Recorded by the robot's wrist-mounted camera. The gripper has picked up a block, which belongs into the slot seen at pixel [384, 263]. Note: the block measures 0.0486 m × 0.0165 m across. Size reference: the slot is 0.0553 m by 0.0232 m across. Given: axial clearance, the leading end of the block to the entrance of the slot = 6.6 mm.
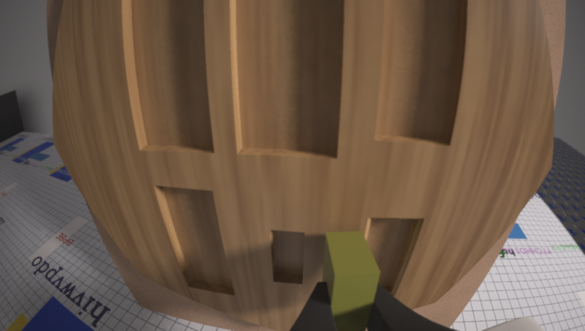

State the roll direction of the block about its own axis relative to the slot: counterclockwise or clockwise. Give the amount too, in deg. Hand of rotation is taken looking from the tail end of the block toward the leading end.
counterclockwise, 1 degree
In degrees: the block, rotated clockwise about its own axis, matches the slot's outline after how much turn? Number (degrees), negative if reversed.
1
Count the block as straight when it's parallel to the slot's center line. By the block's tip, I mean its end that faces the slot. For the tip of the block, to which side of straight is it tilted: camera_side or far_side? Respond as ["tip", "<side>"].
["tip", "far_side"]
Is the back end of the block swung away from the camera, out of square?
No
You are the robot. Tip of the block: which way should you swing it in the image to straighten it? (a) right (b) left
a
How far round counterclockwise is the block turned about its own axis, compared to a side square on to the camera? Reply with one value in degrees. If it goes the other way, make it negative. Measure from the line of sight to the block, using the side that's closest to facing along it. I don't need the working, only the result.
-15
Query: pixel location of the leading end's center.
(339, 273)
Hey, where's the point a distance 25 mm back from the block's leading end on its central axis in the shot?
(347, 310)
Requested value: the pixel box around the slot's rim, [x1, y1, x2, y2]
[353, 221, 419, 295]
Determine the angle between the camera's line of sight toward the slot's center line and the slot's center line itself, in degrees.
49 degrees
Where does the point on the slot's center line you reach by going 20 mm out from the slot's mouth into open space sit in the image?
(390, 294)
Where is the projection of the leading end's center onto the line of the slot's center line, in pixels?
(386, 273)
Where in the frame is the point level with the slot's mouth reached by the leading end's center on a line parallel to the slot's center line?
(339, 264)
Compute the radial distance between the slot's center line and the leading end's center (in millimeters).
23.3 mm
